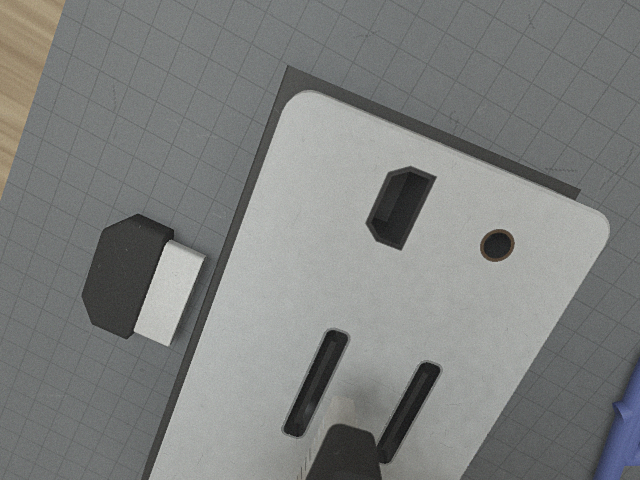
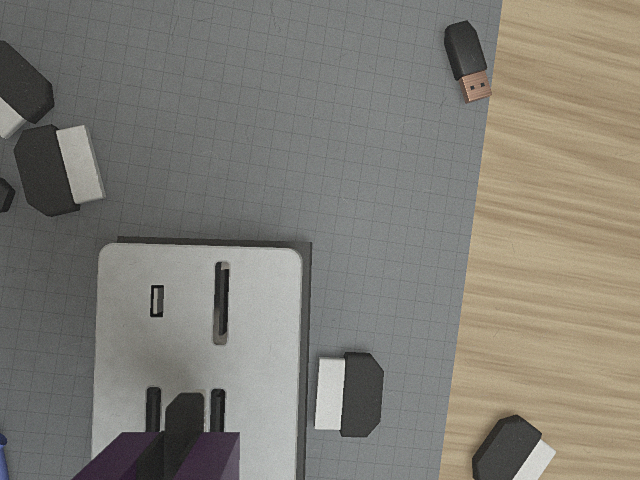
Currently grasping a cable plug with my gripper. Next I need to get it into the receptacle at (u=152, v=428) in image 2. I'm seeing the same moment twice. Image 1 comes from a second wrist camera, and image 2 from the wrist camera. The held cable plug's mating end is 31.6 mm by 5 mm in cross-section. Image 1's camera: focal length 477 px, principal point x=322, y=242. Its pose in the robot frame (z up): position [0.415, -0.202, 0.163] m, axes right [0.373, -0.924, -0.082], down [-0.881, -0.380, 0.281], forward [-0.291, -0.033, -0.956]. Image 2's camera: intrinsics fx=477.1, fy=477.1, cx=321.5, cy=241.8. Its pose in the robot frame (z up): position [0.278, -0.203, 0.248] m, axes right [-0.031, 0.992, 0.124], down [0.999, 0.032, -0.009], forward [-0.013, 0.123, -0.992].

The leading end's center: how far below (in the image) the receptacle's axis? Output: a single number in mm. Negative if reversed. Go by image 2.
-4
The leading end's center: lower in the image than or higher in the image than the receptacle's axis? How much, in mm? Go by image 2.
Higher, 4 mm
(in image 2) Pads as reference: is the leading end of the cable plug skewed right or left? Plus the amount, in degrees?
Right, 0.1°
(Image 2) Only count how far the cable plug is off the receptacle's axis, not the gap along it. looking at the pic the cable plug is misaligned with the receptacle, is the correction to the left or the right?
to the left
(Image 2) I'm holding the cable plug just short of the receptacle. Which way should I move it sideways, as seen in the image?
Left.
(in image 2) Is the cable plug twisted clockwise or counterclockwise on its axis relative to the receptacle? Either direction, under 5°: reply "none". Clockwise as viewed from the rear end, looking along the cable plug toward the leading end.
none
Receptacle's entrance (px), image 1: x=404, y=414
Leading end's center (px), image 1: x=318, y=454
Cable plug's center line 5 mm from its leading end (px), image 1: x=319, y=472
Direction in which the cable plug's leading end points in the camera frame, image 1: [-0.03, -0.32, 0.95]
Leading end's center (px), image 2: x=199, y=434
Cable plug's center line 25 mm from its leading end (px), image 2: x=178, y=467
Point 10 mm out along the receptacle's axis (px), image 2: x=143, y=439
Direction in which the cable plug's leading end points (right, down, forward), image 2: [-0.01, 0.01, 1.00]
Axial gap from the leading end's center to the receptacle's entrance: 17 mm
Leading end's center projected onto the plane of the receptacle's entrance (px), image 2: x=210, y=417
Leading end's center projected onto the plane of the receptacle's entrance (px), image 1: x=317, y=404
